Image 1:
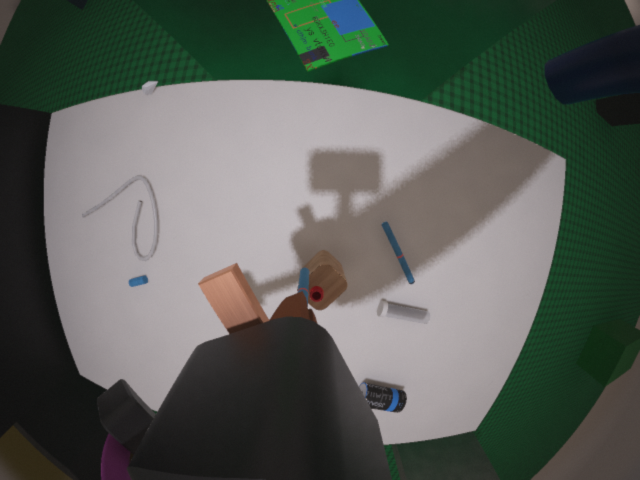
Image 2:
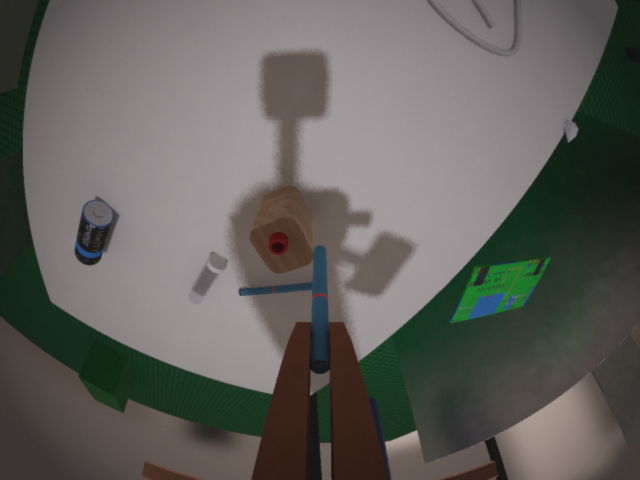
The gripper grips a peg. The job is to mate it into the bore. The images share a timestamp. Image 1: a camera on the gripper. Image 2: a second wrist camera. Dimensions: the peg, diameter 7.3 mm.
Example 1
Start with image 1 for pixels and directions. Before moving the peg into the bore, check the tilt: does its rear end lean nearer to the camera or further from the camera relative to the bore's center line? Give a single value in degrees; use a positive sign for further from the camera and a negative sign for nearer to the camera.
3
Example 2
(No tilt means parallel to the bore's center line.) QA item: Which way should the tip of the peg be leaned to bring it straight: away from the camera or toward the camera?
The tip should be leaned 3° away from the camera.
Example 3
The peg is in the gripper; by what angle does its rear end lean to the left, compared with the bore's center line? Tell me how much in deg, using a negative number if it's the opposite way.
-1
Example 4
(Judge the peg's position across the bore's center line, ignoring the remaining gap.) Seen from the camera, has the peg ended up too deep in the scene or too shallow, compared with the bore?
Too shallow
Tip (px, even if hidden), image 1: (304, 271)
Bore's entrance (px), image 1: (316, 295)
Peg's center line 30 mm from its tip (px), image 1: (303, 287)
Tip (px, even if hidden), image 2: (320, 249)
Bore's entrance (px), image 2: (277, 247)
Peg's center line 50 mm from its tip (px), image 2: (320, 317)
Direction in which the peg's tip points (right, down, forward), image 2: [0.00, -0.55, 0.83]
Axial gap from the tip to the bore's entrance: 2.7 mm
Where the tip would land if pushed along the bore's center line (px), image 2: (319, 246)
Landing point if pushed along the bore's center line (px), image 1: (304, 270)
